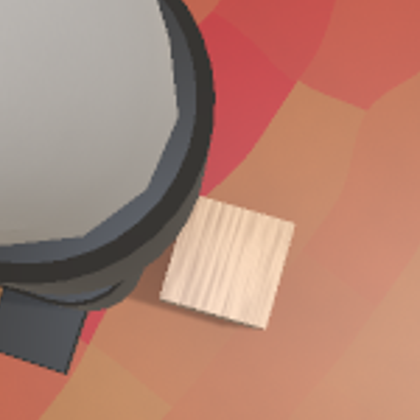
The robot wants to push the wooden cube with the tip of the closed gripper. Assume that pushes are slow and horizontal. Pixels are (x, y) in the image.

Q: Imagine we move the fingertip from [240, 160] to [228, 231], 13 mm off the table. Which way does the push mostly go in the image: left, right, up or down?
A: down

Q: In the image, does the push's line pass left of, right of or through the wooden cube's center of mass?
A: Through it

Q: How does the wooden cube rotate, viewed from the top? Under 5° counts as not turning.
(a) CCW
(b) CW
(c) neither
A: c
